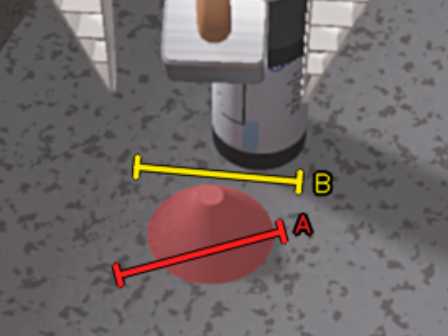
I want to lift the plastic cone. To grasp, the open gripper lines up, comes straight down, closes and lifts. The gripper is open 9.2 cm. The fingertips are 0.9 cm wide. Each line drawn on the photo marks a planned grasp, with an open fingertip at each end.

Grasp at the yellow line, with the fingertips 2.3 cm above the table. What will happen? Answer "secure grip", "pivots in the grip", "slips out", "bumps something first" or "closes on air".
closes on air
